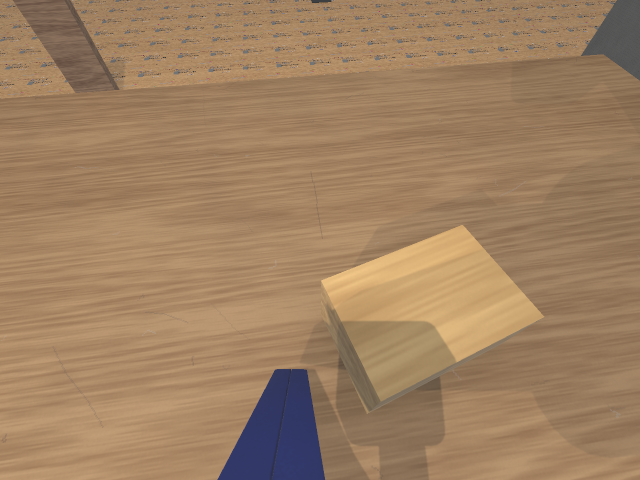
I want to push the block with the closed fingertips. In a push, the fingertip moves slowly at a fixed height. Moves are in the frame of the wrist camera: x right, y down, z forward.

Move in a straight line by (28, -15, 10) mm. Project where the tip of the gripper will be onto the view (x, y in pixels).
(369, 325)

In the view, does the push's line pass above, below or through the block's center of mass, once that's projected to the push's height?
Above it

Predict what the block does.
It slides, and turns clockwise by about 5° (seen from above).

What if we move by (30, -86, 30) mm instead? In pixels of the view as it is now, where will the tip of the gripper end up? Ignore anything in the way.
(368, 147)

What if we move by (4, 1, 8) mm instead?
(304, 371)
